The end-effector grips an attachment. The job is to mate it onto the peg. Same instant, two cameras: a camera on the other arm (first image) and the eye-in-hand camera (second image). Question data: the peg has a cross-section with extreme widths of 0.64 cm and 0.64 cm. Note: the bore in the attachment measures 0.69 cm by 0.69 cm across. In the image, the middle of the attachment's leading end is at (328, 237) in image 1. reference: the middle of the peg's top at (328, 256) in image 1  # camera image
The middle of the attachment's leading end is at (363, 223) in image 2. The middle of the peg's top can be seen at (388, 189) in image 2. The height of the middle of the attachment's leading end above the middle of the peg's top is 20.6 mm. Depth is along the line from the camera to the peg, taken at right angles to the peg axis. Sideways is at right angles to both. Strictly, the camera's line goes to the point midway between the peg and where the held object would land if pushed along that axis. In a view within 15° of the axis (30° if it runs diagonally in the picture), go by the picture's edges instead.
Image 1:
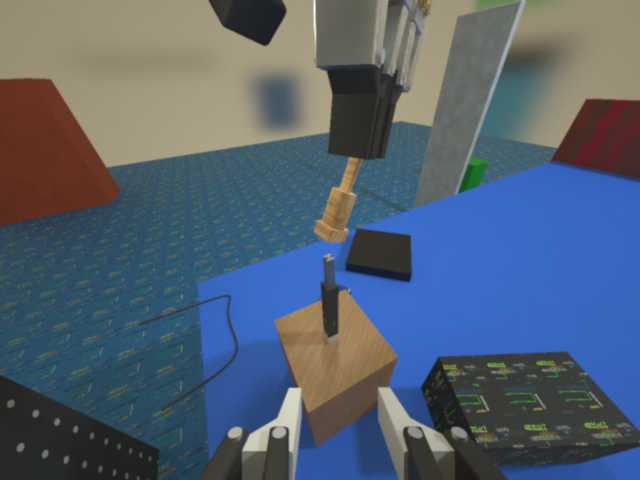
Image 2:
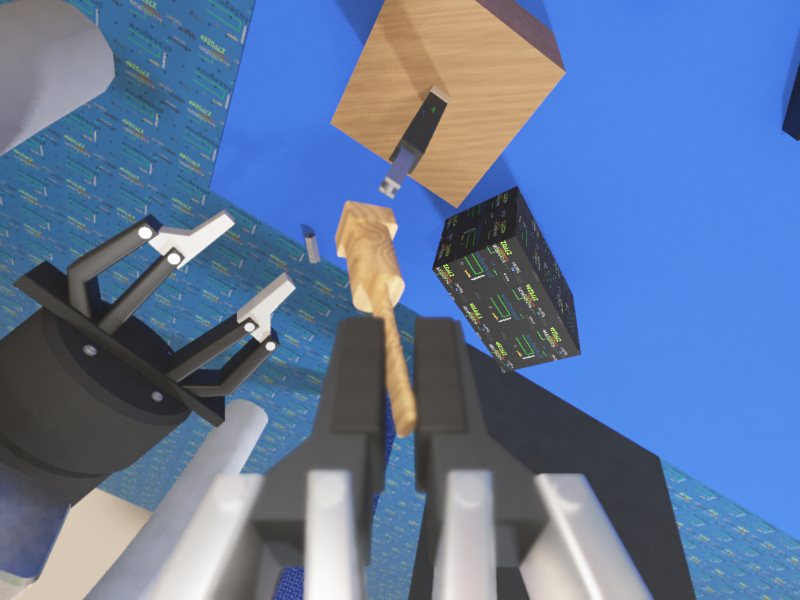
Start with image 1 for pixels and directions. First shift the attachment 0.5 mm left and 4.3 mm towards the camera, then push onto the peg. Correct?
Not yet. That move goes the wrong way. Swing the attachment's rear end 19° left and 16° towards the camera, pivoting on its leading end. Twist it 10° clockwise, as seen from its rear end. Move the attachment 0.5 mm left and 4.3 mm away from the camera. Then guide it straight on.

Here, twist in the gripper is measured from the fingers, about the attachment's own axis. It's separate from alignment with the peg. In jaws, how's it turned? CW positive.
+20°

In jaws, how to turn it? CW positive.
-20°
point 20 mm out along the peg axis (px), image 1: (328, 234)
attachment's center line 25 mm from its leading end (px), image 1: (341, 201)
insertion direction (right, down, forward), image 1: [0.05, 0.80, 0.60]
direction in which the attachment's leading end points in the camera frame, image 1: [-0.29, 0.89, 0.34]
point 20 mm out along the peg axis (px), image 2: (373, 216)
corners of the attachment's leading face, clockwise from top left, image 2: (345, 199), (393, 208), (378, 245), (334, 238)
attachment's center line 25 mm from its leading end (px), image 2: (375, 277)
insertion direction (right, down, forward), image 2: [0.22, -0.64, 0.74]
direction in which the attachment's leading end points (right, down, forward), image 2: [-0.19, -0.74, 0.64]
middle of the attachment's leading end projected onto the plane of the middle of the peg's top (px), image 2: (379, 195)
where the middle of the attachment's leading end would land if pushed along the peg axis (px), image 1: (329, 260)

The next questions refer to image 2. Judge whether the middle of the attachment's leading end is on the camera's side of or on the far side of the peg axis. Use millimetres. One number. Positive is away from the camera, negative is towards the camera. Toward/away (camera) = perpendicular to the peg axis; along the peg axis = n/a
4.0

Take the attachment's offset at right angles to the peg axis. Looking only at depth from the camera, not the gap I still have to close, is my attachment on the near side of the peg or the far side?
It's on the far side.
